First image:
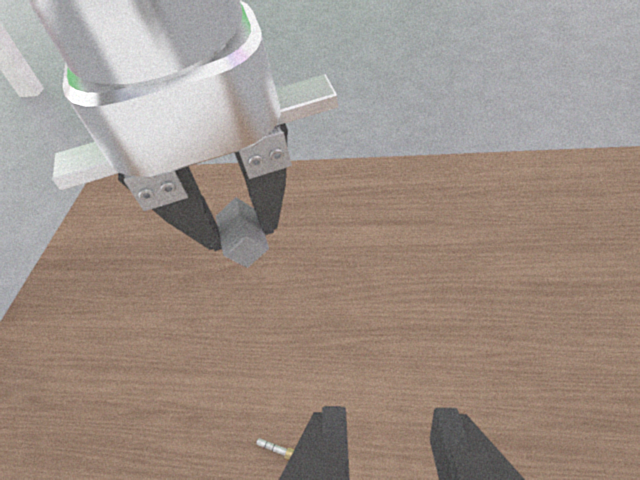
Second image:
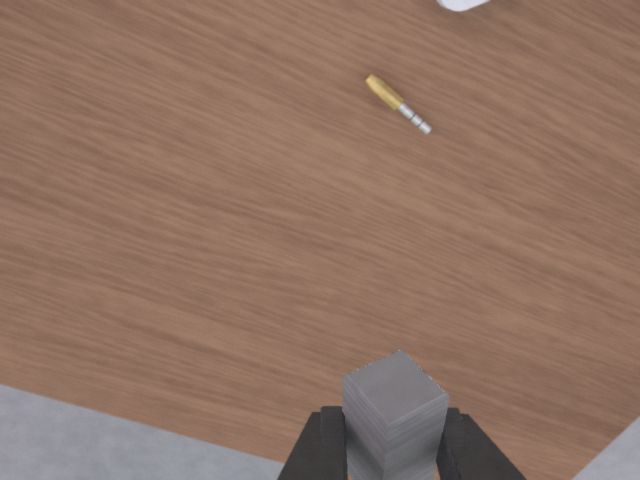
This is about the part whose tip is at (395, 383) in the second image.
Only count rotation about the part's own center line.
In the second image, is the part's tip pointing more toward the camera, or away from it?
Toward

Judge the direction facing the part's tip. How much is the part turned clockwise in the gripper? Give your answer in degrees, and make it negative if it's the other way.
-31

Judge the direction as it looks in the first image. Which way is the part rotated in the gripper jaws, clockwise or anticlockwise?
Anticlockwise

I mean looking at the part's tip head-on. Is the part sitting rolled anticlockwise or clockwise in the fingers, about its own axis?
Anticlockwise
